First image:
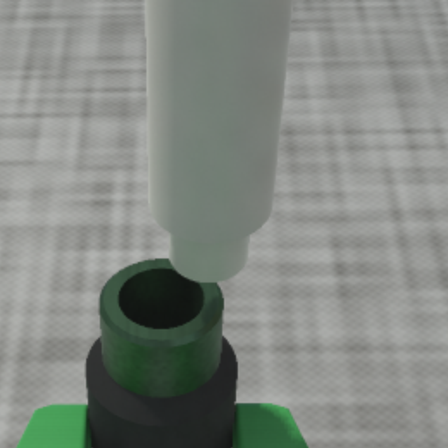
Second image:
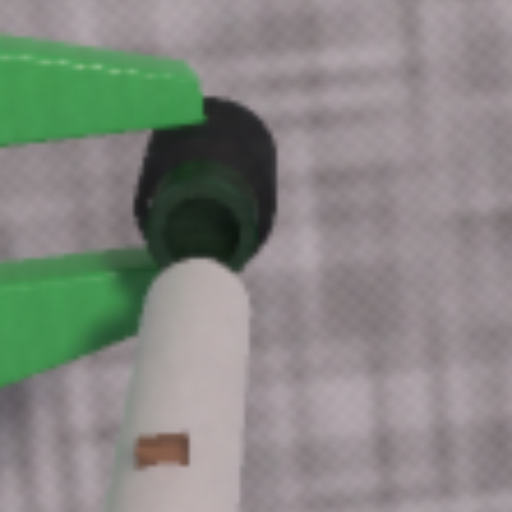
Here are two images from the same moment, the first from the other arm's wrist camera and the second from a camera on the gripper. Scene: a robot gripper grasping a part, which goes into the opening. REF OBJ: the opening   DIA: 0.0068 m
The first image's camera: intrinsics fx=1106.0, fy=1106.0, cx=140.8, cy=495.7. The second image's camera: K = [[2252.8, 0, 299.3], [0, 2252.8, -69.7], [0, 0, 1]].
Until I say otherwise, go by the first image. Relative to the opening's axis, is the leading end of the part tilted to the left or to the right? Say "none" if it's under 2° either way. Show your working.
Leading end at (208, 256)
10 mm back along its center line: (213, 143)
If it were straight, that would be at (213, 143)
The difference has a component of 0.0 px to the left
At about 14.92 px/mm, that's 0.0 / 14.92 = 0.0 mm
Its tail end leans asin(0.0 / 10) = 0° that way
Answer: none

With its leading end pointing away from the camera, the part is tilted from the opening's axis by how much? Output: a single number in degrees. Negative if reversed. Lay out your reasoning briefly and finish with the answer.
If it were straight, the part would be seen about 48° from end-on
It's seen about 48° from end-on
Its tail end leans 48 - 48 = 0°
Answer: 0
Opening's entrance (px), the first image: (161, 298)
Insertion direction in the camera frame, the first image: [0.02, 0.59, 0.81]
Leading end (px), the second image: (199, 290)
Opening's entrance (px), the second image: (201, 233)
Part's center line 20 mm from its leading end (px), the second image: (188, 378)
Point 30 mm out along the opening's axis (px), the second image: (183, 361)
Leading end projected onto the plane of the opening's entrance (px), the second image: (202, 272)
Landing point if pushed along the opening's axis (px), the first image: (206, 300)
